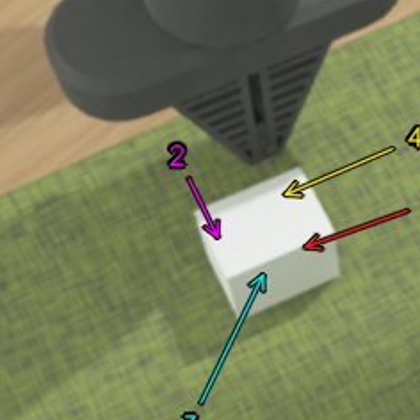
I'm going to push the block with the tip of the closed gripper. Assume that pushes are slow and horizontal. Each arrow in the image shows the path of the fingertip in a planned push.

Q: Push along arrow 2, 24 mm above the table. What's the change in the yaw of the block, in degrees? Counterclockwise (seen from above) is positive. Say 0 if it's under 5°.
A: 16

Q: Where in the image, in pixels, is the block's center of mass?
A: [269, 244]

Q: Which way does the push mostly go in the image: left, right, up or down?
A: down

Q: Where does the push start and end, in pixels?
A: From [188, 178] to [217, 236]
